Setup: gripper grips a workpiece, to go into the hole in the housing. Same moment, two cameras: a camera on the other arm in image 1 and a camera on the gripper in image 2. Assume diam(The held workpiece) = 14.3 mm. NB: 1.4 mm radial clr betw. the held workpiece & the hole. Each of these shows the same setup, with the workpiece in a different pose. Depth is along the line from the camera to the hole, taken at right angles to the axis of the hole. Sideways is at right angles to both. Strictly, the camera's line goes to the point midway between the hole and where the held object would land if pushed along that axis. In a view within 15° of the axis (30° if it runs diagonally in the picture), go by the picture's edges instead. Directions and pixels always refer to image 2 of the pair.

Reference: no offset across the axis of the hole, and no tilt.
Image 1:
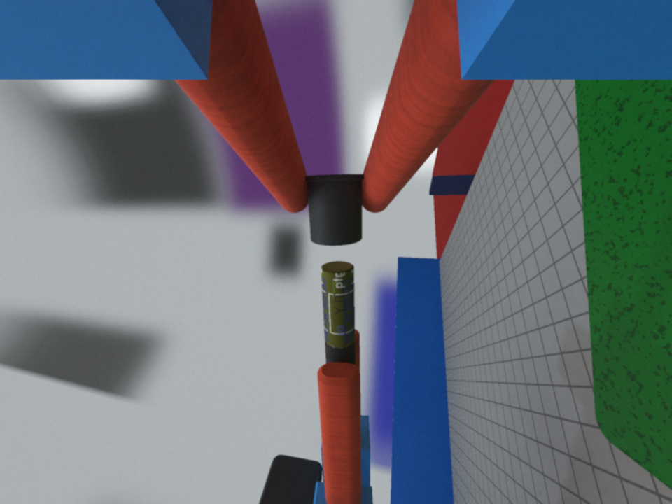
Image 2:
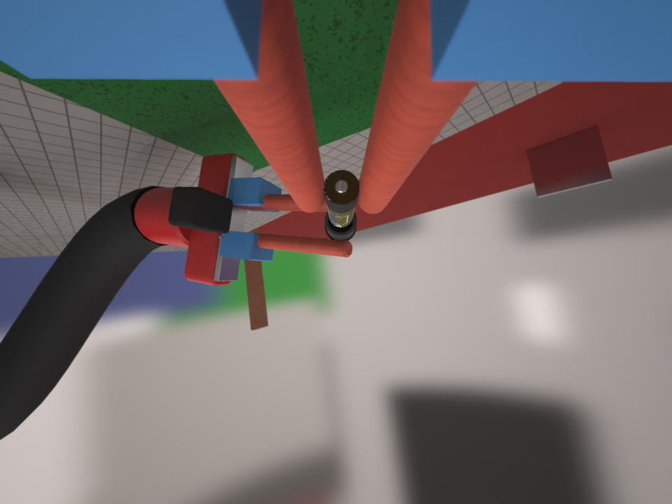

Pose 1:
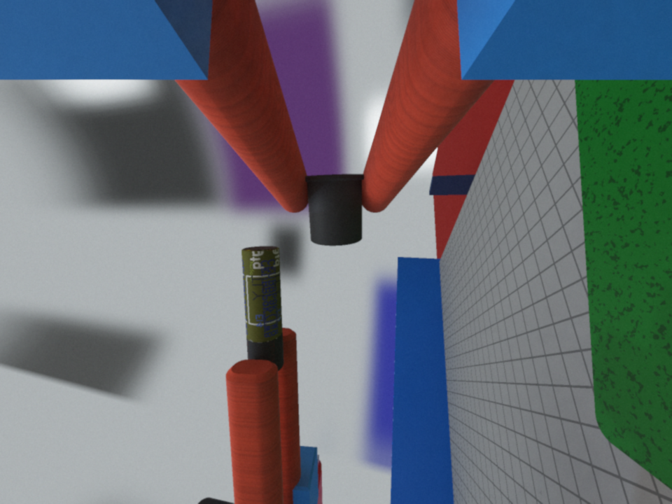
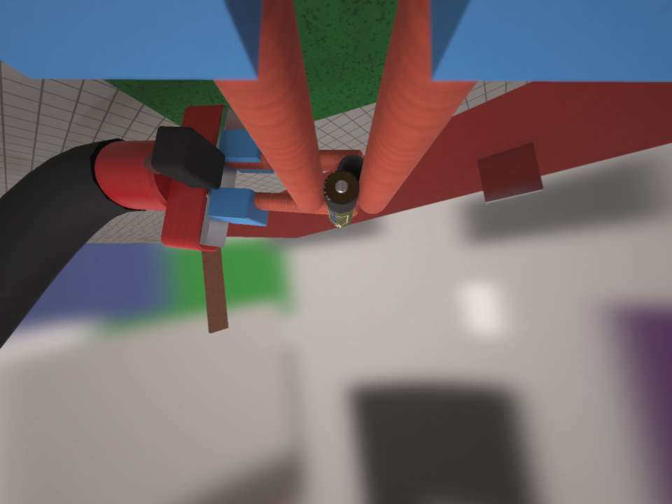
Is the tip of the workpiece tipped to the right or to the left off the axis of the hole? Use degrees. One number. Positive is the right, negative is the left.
8
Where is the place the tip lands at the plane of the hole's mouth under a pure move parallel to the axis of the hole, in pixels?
(340, 216)
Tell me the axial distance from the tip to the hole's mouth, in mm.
1

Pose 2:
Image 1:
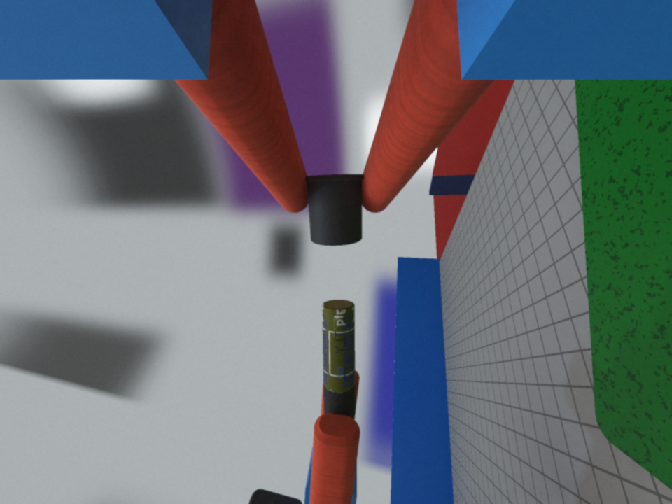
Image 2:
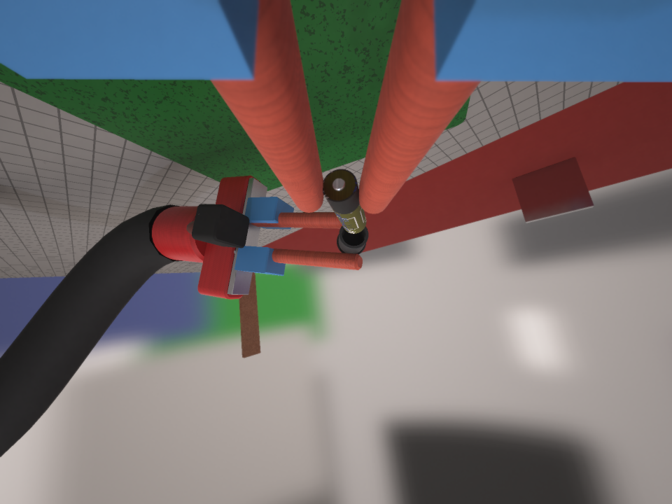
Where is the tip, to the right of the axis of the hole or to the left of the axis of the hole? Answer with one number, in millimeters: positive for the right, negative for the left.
-2
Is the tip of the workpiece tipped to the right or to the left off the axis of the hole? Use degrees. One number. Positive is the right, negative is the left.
12
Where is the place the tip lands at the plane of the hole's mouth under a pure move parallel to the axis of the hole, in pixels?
(351, 234)
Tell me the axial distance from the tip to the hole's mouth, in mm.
29

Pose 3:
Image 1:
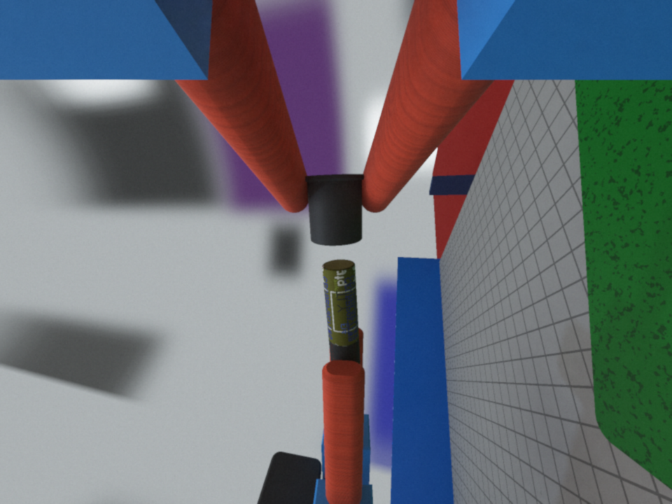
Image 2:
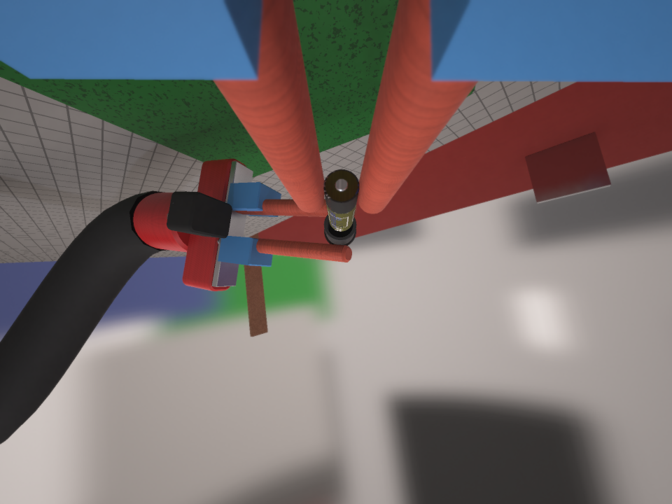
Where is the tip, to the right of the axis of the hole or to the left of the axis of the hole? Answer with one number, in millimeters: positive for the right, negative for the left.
1
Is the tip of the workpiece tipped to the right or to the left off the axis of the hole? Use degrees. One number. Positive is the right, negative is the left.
0
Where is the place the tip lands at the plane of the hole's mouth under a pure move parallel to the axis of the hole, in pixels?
(341, 223)
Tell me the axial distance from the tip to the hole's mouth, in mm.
11

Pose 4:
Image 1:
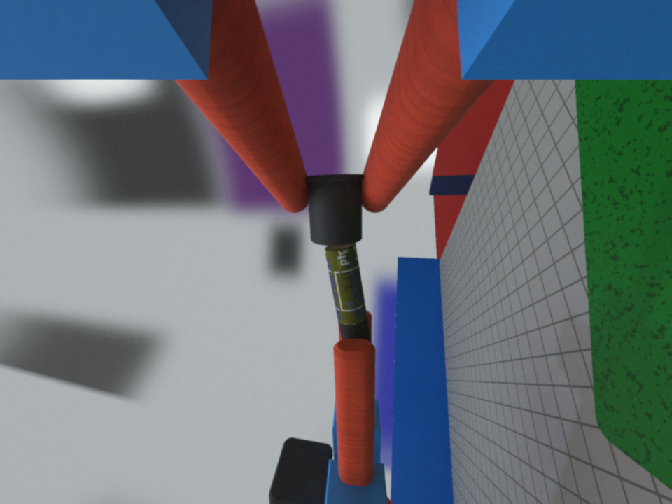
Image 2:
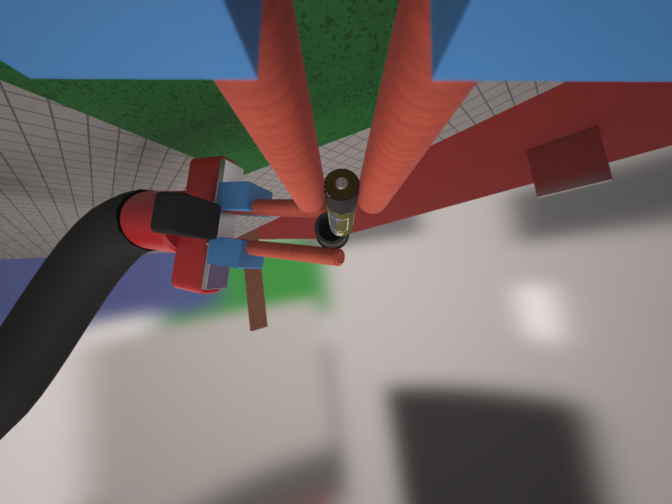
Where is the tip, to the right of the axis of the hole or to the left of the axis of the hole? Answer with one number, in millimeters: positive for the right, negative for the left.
6
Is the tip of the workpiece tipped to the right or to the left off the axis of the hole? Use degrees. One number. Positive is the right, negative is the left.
0
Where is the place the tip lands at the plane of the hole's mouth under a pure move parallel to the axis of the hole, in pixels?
(341, 226)
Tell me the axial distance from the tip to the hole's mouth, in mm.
4

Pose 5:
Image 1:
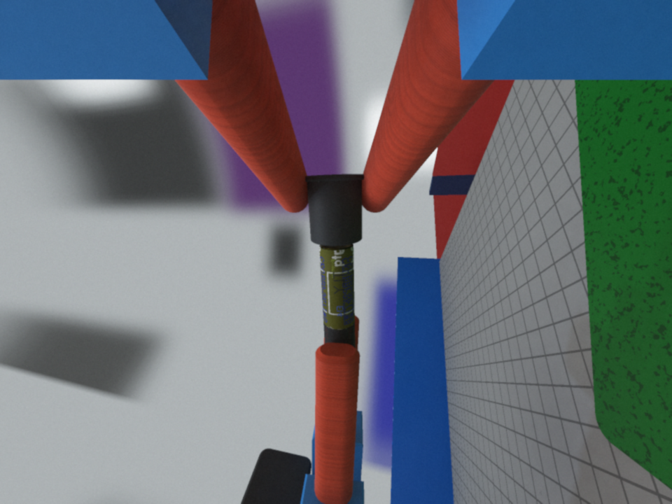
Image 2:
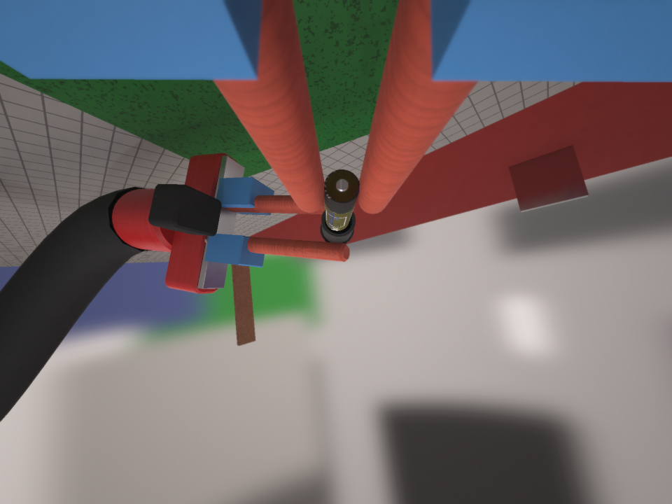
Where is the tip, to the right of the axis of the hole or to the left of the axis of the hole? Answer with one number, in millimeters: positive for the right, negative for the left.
-1
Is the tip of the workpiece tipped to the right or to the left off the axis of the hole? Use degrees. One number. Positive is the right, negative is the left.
0
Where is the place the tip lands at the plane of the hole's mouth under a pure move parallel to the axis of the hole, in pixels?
(337, 220)
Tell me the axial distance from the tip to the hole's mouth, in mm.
2
